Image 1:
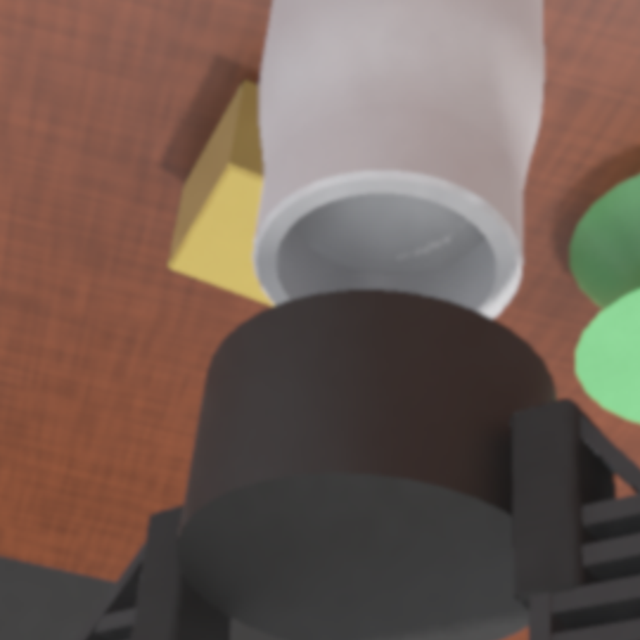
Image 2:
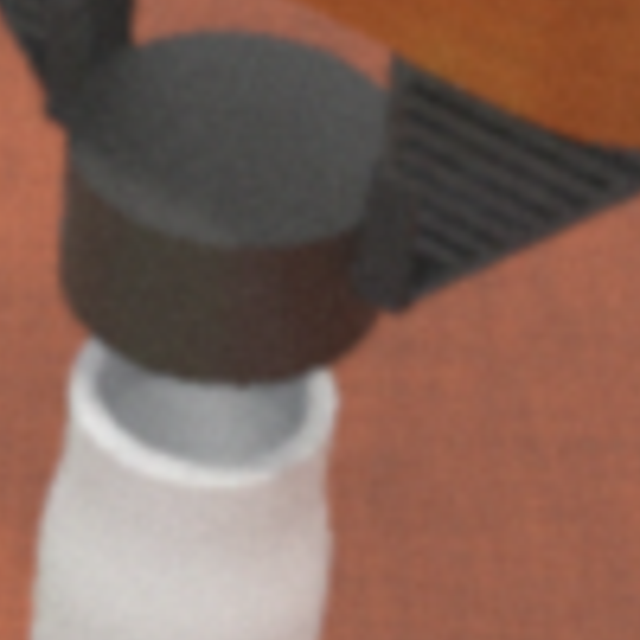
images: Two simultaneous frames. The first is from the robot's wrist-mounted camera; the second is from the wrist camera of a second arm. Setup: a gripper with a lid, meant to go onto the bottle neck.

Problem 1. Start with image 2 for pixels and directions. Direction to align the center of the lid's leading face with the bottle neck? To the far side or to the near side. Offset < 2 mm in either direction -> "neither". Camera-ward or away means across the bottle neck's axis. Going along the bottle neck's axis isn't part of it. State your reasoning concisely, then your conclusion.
Image 2: leading end at (219, 275), bottle neck at (203, 387)
Image 1: leading end at (377, 399), bottle neck at (384, 271)
Let g be the gap along the axis, d the offset away from image 2's camera, and s the offset to the right in image 2
s ≈ 0.2 mm
In image 2 it looks 11.2 mm out along the axis: 0.71 g + 0.7 d = 11.2
In image 1 it looks 12.0 mm out along the axis: 0.75 g - 0.26 d - 0.61 s = 12.0
Solving: g = 16.1 mm, d = -0.3 mm
Final answer: neither
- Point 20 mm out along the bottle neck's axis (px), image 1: (371, 435)
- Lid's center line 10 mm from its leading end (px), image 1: (370, 490)
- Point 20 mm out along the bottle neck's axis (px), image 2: (221, 244)
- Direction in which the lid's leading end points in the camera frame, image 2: [0.04, 0.74, 0.67]
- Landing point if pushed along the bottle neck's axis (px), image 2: (205, 389)
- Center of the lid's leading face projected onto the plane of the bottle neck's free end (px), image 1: (388, 270)
